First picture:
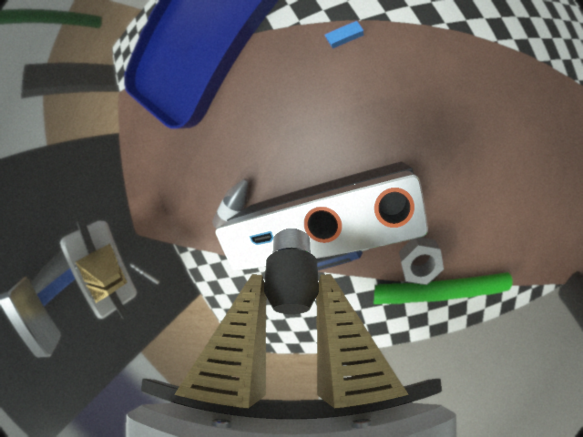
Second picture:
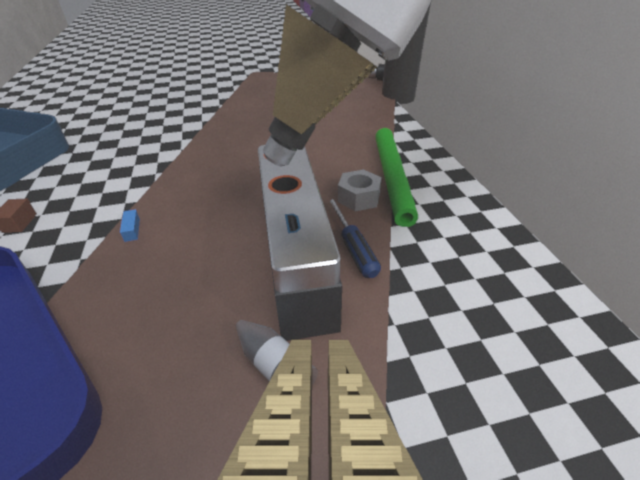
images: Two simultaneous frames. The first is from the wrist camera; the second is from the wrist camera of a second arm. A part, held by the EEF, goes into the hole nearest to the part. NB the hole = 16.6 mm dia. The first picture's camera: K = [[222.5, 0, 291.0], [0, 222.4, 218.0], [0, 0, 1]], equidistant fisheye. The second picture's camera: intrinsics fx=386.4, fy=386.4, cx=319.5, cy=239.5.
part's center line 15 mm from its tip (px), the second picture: (286, 137)
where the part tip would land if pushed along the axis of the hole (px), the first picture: (304, 219)
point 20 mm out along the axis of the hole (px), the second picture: (282, 154)
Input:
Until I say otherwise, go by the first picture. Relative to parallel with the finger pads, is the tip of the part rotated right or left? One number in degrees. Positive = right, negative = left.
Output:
0
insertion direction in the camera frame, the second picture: [0.02, 0.76, 0.66]
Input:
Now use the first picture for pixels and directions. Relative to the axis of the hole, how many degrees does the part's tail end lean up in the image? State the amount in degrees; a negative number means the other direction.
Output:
-29
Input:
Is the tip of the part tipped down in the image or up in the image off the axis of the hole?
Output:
up
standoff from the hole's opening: 22 mm
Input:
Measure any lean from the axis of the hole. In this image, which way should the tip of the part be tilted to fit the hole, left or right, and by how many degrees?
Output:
Right, 16 degrees
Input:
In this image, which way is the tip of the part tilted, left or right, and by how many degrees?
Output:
Left, 16 degrees
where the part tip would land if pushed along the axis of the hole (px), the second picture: (277, 193)
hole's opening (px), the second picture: (285, 184)
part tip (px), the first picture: (291, 235)
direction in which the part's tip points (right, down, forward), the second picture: [-0.51, 0.75, 0.41]
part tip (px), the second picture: (274, 160)
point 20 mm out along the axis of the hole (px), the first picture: (314, 241)
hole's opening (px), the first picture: (322, 225)
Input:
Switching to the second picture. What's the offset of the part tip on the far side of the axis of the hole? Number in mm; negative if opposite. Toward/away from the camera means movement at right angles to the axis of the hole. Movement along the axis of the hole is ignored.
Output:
-9
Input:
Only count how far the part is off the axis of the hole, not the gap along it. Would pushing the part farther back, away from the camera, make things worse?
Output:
No
